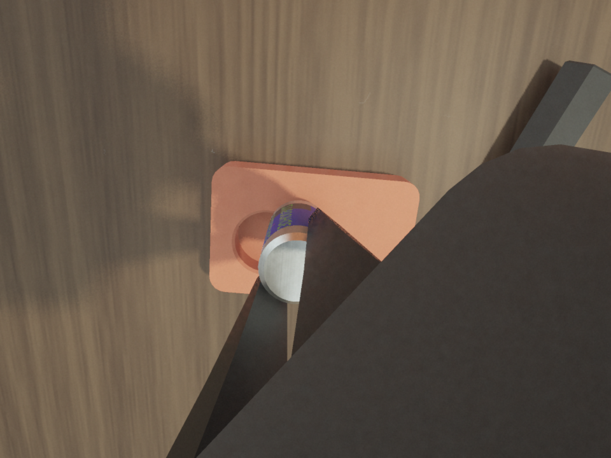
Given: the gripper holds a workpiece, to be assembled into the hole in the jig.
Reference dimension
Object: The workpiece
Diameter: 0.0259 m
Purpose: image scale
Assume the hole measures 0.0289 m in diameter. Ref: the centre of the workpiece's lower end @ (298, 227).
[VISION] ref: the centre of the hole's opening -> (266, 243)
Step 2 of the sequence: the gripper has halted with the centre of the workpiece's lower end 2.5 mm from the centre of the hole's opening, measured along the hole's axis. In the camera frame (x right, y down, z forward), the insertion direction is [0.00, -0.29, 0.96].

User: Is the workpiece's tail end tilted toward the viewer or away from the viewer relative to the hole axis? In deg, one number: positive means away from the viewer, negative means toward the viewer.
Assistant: 0

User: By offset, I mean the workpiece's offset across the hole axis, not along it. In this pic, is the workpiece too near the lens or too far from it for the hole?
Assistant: Too near

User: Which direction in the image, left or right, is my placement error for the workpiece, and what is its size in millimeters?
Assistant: Right, 13.3 mm

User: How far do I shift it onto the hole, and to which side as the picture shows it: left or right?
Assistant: 13.3 mm to the left
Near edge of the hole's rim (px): (270, 213)
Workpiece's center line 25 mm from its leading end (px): (297, 246)
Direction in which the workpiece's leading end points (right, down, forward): [0.00, -0.29, 0.96]
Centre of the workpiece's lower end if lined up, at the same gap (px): (265, 245)
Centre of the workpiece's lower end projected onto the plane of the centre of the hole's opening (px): (298, 225)
